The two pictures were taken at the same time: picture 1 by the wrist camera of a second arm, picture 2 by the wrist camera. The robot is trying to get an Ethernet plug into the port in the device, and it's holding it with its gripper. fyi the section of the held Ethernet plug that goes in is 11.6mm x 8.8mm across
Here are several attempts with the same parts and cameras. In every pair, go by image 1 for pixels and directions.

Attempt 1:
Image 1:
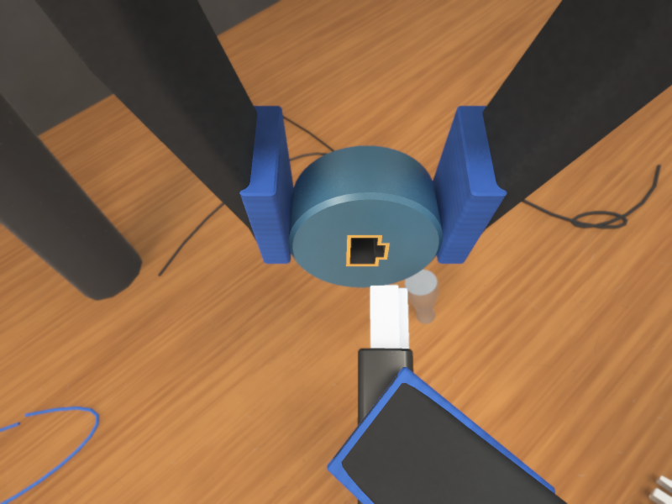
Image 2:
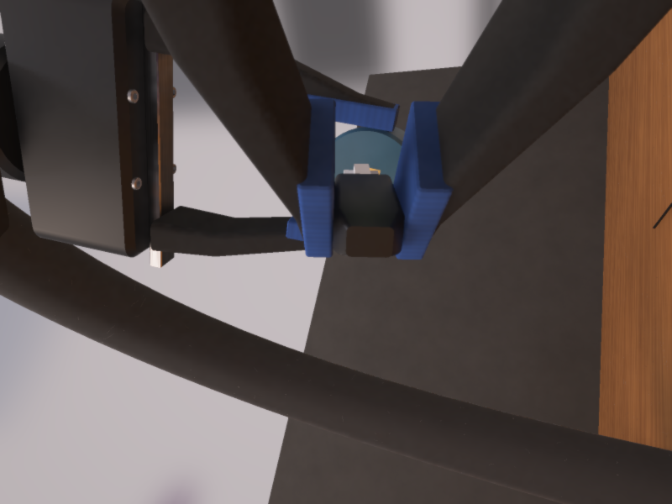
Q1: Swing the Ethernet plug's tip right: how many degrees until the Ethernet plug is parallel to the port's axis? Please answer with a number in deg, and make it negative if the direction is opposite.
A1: -3
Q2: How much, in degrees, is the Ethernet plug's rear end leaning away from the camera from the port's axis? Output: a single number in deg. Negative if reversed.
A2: 19
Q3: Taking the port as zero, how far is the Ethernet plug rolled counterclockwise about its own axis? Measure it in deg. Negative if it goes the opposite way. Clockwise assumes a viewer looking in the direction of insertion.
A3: 7
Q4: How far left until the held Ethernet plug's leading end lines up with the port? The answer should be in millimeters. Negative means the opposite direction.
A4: 5
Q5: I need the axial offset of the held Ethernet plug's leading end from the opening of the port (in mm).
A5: 12 mm

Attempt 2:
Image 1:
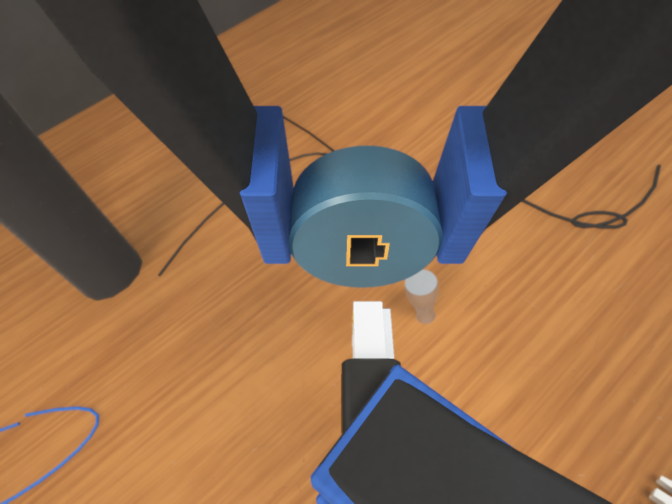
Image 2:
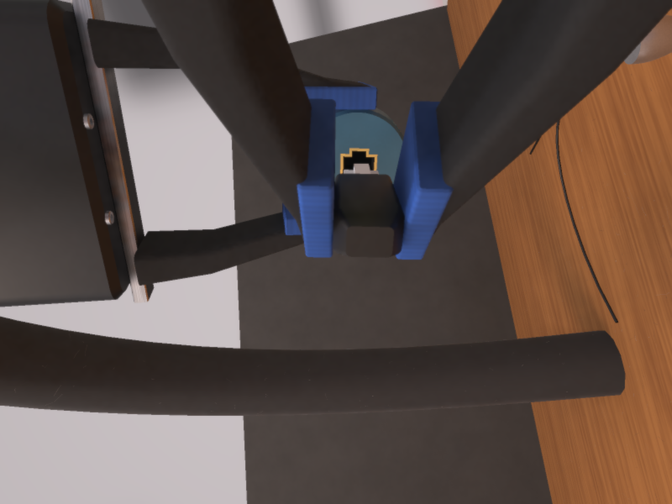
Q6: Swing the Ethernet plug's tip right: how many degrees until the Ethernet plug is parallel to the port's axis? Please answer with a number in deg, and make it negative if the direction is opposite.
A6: 0
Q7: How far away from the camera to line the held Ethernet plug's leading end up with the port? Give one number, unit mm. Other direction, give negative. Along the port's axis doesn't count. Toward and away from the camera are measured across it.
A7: 0
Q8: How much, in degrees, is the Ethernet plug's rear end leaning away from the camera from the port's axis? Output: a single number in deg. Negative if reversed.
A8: 0
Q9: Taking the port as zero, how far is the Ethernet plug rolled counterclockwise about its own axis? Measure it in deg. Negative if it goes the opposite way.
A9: 0
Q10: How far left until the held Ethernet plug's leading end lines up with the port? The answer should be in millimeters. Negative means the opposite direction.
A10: 0
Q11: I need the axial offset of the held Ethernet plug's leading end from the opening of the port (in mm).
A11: 19 mm

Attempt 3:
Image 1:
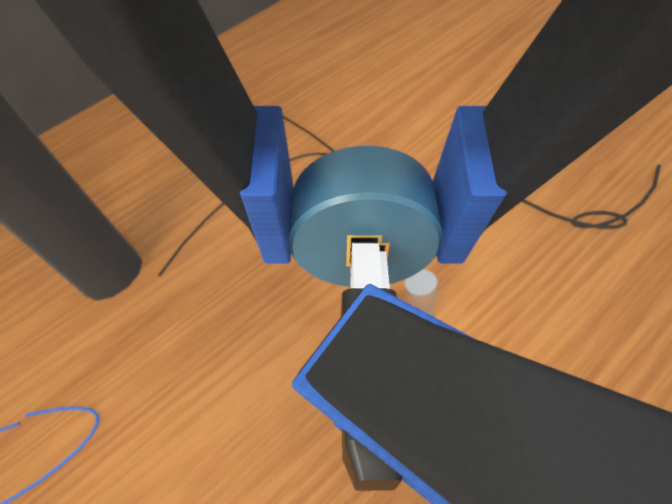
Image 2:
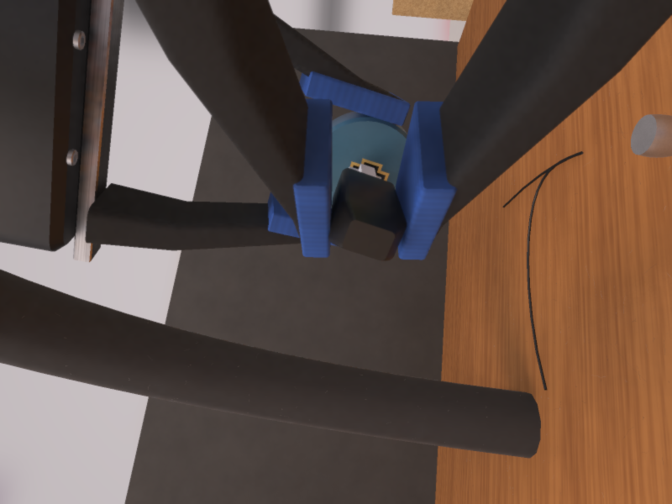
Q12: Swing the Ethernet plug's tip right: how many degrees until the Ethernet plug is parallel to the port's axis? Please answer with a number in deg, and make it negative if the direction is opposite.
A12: 0
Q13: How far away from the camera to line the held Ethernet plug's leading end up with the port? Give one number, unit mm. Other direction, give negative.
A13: 2
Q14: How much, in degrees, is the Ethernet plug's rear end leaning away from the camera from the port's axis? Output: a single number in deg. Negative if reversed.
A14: -1
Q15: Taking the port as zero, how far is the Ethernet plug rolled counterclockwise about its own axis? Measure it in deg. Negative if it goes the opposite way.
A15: -1
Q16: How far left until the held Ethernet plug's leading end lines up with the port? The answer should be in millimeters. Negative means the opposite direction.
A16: 0
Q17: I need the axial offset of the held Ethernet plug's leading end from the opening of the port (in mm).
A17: 3 mm

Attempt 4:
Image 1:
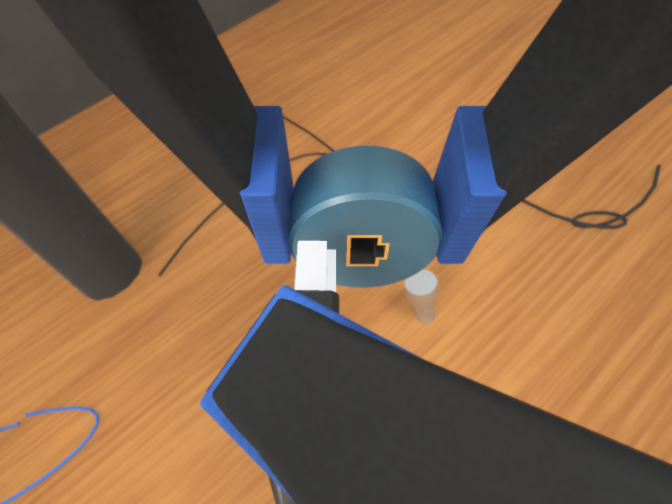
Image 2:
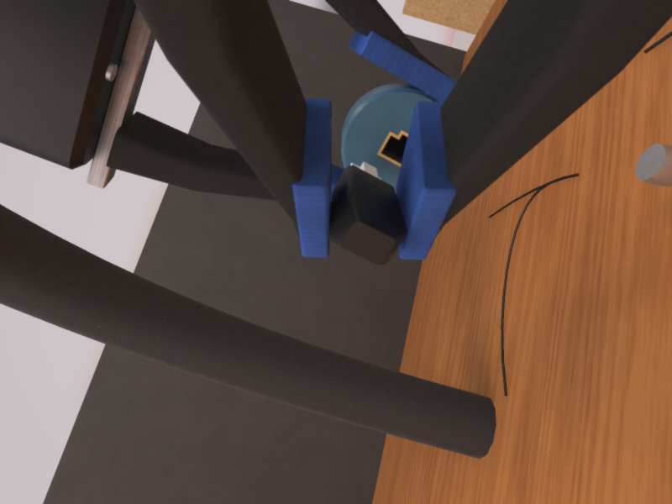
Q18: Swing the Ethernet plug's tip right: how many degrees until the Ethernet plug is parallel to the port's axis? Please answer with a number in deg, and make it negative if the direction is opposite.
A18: 0
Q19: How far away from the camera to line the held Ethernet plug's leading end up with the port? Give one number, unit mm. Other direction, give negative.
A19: 9
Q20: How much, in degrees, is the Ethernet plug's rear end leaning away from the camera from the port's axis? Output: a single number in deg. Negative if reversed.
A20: 0
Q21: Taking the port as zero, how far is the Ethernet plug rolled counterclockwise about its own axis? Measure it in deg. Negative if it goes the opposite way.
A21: 0
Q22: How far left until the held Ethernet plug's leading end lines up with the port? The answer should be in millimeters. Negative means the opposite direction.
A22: -13
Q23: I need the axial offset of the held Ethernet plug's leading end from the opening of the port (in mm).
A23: 8 mm
